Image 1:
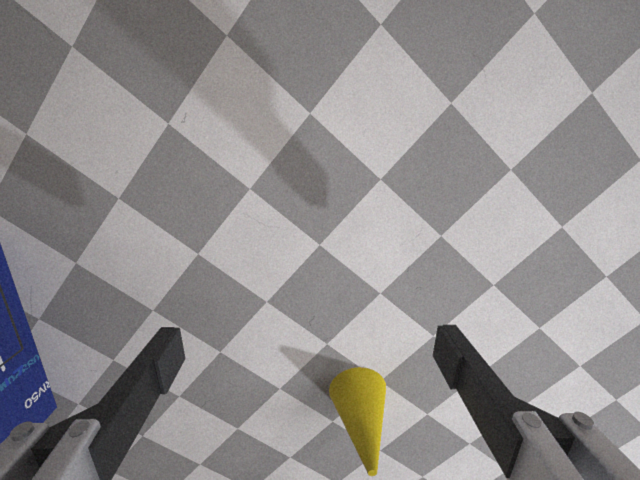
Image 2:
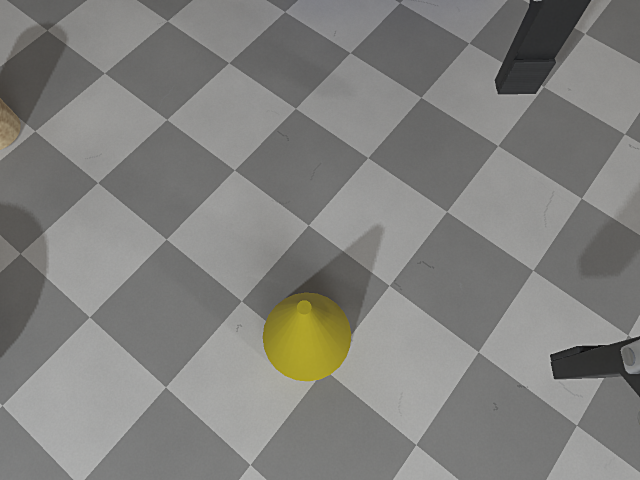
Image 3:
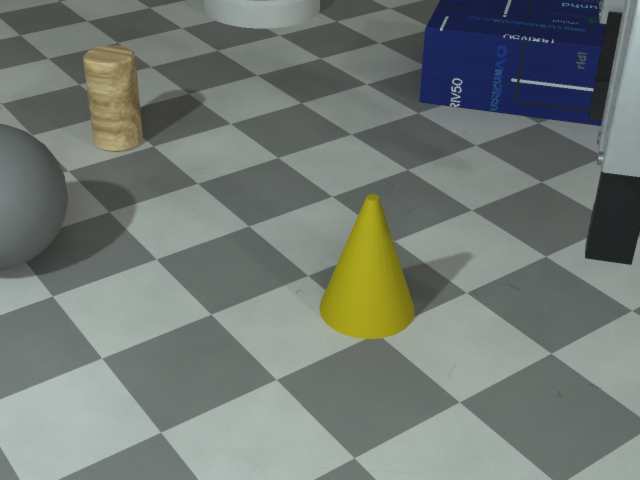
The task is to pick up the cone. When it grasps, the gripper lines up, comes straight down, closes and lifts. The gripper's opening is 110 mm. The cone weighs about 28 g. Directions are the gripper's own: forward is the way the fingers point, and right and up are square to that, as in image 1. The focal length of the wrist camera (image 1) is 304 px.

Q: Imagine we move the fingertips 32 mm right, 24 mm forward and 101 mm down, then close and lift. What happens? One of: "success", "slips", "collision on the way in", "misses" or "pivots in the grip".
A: success
